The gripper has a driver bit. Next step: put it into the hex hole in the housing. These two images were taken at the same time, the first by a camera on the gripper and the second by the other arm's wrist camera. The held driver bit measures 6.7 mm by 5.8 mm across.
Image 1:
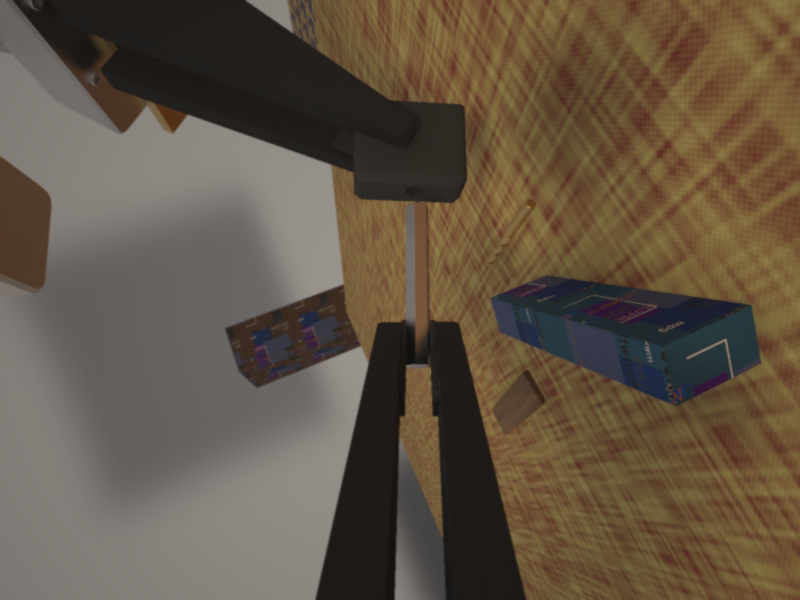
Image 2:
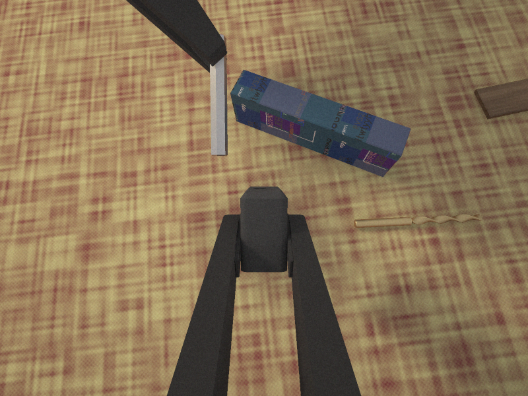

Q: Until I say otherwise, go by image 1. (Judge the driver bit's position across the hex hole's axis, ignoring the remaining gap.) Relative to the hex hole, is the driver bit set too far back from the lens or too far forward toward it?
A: Too far forward toward the lens, 16.7 mm.

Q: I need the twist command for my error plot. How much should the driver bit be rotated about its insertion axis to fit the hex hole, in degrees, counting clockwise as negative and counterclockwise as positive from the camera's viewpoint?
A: -19°

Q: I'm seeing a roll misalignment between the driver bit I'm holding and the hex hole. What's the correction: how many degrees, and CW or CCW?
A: 19° CW

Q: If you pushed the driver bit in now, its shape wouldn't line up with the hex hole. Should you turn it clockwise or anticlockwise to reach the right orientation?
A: Turn it clockwise.
